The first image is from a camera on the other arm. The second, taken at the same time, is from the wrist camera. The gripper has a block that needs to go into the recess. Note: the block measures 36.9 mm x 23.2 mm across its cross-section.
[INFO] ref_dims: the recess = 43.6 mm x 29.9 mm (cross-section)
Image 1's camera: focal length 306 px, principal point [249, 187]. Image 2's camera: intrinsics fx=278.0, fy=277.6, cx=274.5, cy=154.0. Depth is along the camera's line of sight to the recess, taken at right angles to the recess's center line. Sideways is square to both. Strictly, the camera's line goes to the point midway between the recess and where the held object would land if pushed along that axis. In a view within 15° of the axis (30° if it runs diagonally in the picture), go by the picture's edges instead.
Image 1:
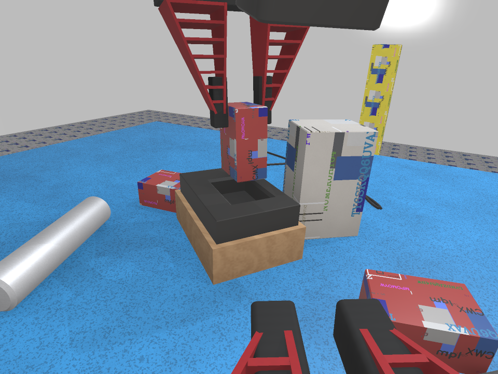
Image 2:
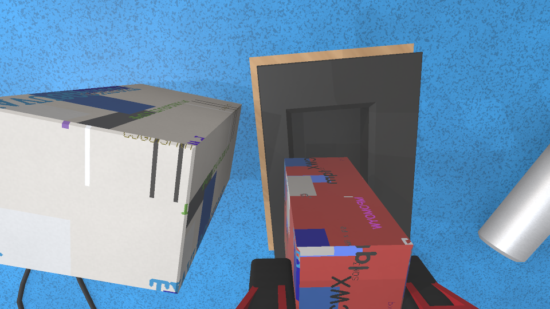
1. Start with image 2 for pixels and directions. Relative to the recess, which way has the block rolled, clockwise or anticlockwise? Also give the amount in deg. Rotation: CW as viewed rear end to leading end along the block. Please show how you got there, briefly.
Across its leading end, its midline runs from [286, 201] to [341, 200]
Matched to the recess, that would run from [286, 203] to [341, 198]
So it's rolled about 4° clockwise
So: clockwise, 4°

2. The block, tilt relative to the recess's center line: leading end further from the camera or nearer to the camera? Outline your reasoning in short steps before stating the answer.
If it were straight, the block would be seen about 27° from end-on
It's seen about 30° from end-on
Its rear end leans 30 - 27 = 3° further from the camera, so its leading end points nearer to the camera
So: nearer

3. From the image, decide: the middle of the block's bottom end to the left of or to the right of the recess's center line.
left

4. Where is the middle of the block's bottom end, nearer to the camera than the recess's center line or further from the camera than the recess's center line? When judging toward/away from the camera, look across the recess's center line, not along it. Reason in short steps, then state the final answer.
Image 2: leading end at [313, 201], recess at [332, 165]
Image 1: leading end at [243, 173], recess at [239, 187]
Let g be the gap along the axis, d the offset away from image 2's camera, and s the offset to the right in image 2
s ≈ -11.9 mm
In image 2 it looks 8.9 mm out along the axis: 0.37 g + 0.92 d + 0.13 s = 8.9
In image 1 it looks 11.2 mm out along the axis: 0.92 g + 0.29 d - 0.27 s = 11.2
Solving: g = 5.8 mm, d = 9.0 mm
So: further

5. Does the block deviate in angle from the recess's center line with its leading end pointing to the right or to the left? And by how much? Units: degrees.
0°
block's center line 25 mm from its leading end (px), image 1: [242, 141]
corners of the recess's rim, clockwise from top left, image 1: [210, 180], [245, 175], [271, 196], [232, 203]
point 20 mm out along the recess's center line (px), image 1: [240, 162]
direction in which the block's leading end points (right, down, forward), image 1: [0.01, 0.93, 0.36]
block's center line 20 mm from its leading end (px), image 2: [322, 231]
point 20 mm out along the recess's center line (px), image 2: [343, 184]
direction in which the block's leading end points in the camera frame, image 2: [-0.02, -0.34, 0.94]
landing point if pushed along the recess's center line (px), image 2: [312, 194]
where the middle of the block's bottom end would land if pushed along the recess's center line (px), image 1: [242, 180]

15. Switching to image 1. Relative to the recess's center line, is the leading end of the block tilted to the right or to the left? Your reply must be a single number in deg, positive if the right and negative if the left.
2

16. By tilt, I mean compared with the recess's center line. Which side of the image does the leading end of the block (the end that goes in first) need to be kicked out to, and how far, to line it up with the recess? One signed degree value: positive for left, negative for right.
2°
